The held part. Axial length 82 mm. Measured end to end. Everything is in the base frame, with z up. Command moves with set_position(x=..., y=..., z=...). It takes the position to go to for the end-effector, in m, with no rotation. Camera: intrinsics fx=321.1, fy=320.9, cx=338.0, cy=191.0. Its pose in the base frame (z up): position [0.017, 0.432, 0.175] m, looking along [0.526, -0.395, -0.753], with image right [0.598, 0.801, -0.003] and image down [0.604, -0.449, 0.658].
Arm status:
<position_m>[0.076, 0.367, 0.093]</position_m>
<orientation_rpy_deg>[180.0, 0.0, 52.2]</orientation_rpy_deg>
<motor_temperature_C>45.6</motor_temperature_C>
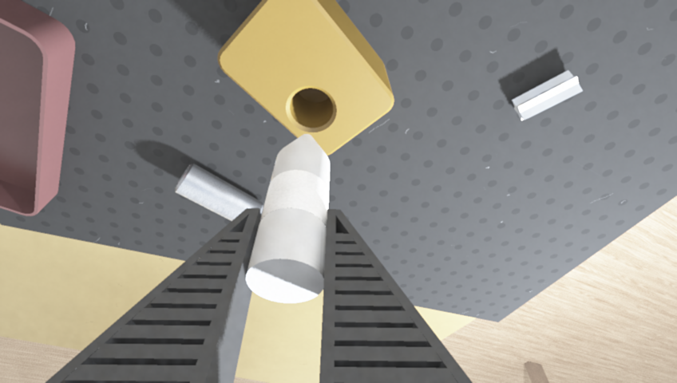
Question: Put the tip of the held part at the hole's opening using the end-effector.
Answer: set_position(x=0.077, y=0.366, z=0.060)

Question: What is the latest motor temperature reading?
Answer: 45.6 C

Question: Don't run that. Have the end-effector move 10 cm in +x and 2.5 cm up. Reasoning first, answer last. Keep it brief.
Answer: Now at [0.076, 0.367, 0.093]
Move by [0.100, 0.000, 0.025]
x: 0.076 + 0.100 = 0.176
y: 0.367 + 0.000 = 0.367
z: 0.093 + 0.025 = 0.118
Answer: set_position(x=0.176, y=0.367, z=0.118)
